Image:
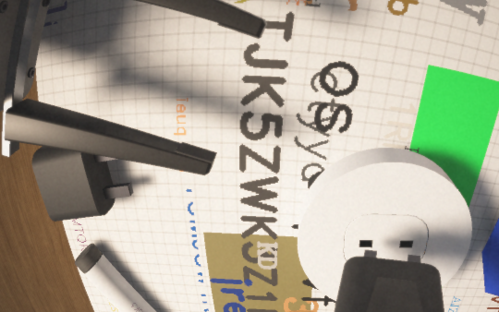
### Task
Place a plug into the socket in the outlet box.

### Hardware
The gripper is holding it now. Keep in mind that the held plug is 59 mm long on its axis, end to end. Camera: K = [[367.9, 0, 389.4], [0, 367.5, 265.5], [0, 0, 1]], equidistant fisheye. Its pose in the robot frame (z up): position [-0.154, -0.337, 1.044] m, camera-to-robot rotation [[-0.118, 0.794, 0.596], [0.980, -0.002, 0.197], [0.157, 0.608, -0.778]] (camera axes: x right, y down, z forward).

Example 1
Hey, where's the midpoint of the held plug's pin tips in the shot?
(392, 255)
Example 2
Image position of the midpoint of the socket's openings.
(386, 243)
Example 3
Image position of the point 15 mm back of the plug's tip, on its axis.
(391, 273)
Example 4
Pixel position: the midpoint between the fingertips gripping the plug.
(391, 304)
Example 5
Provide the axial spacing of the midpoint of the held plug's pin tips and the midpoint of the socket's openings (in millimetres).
12.3 mm
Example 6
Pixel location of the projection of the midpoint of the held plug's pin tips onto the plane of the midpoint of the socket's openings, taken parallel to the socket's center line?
(388, 241)
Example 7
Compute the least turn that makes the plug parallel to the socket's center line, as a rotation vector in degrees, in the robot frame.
[-11, 0, 0]
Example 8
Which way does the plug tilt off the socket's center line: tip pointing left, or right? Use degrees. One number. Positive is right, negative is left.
+10
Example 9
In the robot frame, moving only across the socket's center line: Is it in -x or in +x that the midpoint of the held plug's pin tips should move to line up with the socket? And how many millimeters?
+x, 1.4 mm
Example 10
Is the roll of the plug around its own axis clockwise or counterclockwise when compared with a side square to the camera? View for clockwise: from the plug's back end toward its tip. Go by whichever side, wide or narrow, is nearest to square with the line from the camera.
Clockwise
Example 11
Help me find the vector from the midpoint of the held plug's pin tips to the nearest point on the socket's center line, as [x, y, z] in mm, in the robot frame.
[1.4, -1.0, 0.0]
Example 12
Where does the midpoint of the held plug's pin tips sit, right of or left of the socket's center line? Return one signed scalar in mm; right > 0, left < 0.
+1.4
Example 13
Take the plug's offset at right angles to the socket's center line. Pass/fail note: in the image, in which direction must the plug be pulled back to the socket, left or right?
Left
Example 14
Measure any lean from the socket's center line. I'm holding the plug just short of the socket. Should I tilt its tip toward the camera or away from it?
Toward the camera.
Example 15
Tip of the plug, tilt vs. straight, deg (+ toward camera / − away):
-4°
